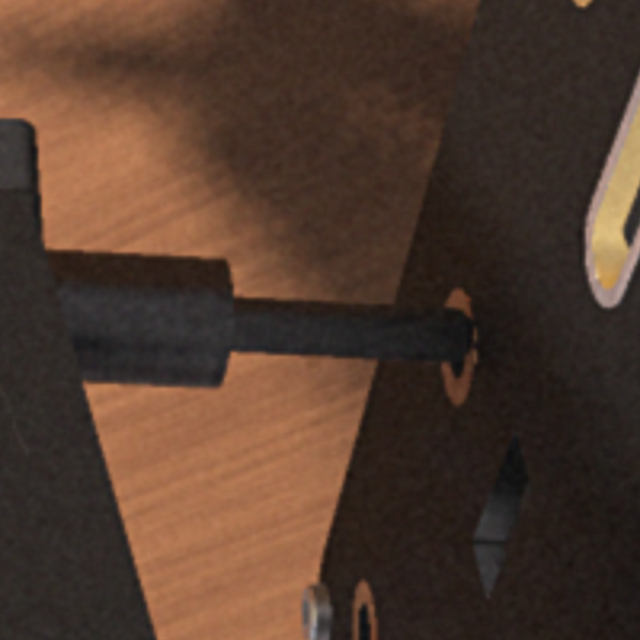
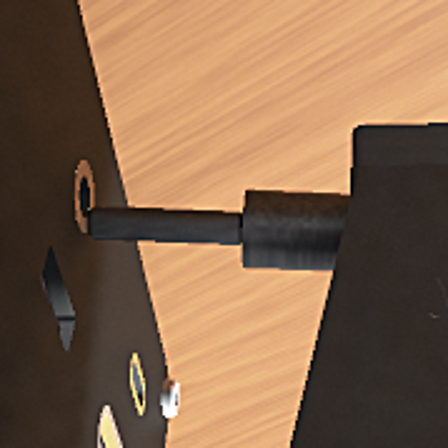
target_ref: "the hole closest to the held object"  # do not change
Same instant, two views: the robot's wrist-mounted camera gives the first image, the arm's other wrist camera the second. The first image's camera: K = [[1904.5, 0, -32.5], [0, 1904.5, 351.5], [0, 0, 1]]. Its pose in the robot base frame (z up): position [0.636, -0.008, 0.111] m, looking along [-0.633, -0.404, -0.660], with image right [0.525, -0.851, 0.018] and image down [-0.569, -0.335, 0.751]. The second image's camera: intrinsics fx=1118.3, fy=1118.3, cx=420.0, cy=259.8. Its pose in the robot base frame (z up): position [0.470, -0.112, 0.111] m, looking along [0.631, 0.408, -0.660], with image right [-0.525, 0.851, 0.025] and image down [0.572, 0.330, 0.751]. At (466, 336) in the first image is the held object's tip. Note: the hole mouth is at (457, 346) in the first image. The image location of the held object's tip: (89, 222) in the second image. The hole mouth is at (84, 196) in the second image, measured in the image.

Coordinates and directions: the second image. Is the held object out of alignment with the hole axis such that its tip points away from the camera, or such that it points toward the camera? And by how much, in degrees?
Toward, 3 degrees

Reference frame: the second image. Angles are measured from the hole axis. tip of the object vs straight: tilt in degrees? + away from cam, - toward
-3°

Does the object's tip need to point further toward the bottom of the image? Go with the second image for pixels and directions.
Yes

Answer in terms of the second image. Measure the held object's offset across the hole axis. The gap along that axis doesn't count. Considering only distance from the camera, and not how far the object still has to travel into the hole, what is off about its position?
It is too far from the camera

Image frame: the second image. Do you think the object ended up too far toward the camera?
No
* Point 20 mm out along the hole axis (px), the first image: (186, 345)
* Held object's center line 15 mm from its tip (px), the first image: (260, 325)
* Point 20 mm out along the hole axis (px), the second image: (258, 196)
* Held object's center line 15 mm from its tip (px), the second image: (219, 227)
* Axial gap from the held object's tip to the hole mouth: 0.2 mm
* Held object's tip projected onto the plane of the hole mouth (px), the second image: (86, 222)
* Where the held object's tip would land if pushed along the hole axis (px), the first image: (470, 336)
